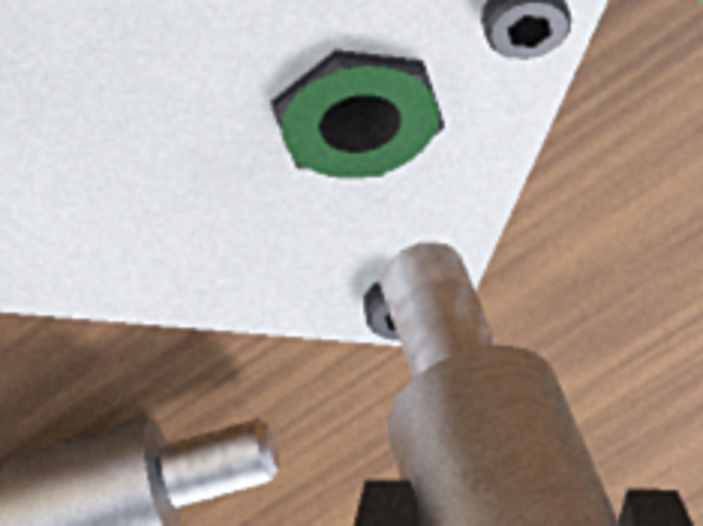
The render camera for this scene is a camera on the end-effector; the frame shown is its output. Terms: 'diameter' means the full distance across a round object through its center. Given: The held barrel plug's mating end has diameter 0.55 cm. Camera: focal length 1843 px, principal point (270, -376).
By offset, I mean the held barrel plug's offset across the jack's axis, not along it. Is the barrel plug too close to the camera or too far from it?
Too close
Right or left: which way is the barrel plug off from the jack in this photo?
It's off to the right.
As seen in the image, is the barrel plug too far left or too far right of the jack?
Too far right
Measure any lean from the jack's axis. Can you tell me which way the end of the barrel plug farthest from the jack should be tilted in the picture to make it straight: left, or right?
Left
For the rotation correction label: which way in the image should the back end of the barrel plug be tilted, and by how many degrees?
Left, 8.0°
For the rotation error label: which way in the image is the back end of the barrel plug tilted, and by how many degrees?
Right, 8.0°
